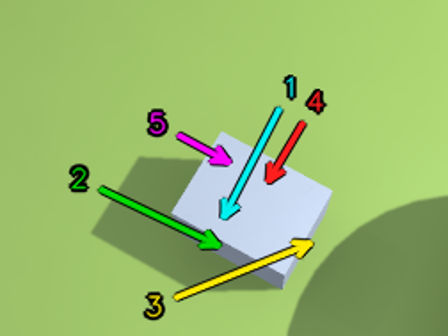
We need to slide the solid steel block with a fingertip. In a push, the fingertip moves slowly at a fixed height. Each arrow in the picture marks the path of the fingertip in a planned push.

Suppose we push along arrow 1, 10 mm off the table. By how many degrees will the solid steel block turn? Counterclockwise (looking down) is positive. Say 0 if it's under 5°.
48
